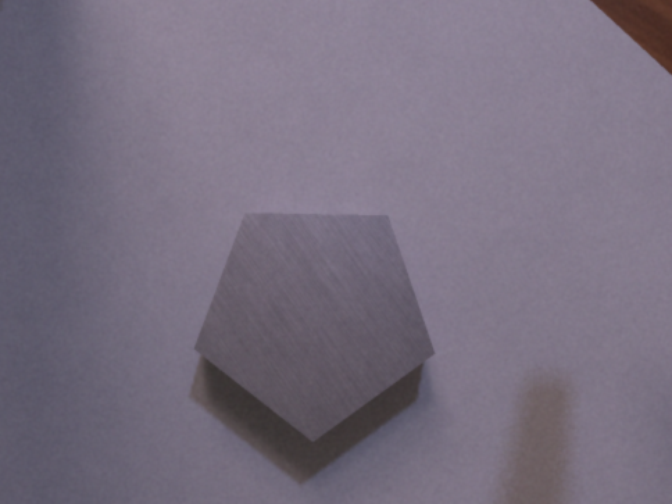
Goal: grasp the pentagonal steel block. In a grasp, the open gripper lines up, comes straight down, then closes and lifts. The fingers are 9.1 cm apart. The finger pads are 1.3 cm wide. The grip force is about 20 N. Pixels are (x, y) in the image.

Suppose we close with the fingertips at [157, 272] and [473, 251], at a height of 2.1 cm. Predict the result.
The fingers miss it, and close on air.
